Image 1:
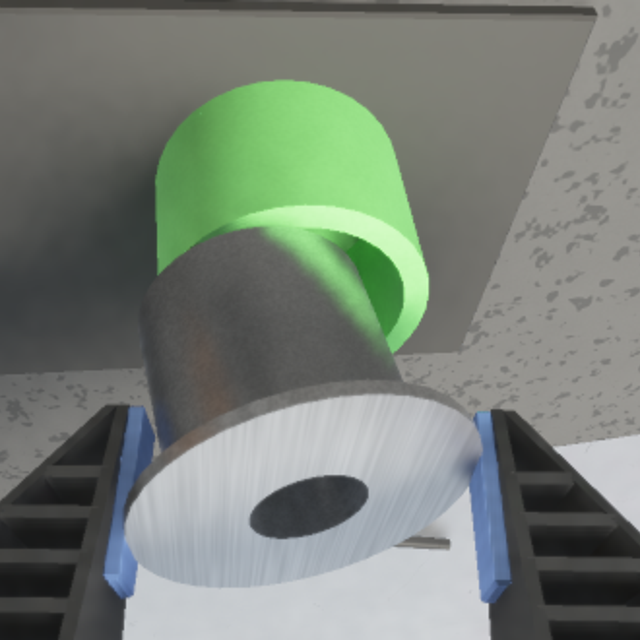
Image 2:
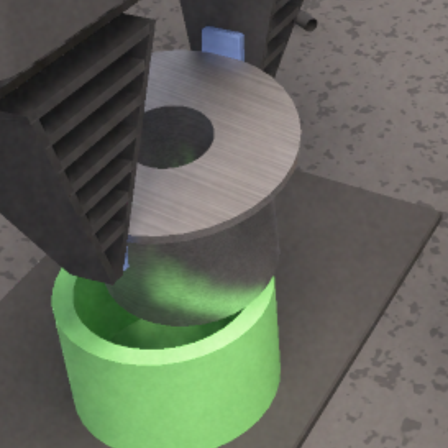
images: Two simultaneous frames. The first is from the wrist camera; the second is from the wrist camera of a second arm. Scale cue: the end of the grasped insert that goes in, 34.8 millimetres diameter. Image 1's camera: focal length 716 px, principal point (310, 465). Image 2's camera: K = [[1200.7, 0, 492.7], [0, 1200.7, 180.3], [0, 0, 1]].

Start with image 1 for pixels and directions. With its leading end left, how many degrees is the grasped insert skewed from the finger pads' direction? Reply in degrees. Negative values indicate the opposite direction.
16
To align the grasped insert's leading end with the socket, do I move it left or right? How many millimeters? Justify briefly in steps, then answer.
Leading end at (253, 318), socket at (295, 313)
Gap along the axis ≈ 2.6 mm
Pushed straight in, it lands at (251, 306)
Its miss has a component of 42.6 px left
Scale that way ≈ 6.37 px/mm
Offset = 42.6 / 6.37 = 6.7 mm
=> 6.7 mm right
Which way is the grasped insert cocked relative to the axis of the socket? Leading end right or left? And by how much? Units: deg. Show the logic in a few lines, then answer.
Leading end at (253, 318)
30 mm back along its center line: (302, 483)
If it were straight, that would be at (272, 492)
The difference has a component of 30.8 px right
At about 7.53 px/mm, that's 30.8 / 7.53 = 4.1 mm
Its tail end leans asin(4.1 / 30) = 8° that way, so its leading end points left
=> 8° left
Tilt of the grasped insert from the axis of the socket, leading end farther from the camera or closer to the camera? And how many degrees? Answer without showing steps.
2° farther
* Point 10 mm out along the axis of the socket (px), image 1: (303, 363)
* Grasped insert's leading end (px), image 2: (191, 255)
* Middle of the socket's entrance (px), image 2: (165, 284)
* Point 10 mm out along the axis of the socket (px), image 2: (159, 246)
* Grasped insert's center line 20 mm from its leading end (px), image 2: (178, 188)
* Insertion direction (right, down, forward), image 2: [-0.07, 0.77, 0.63]
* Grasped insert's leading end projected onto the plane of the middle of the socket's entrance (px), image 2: (192, 265)
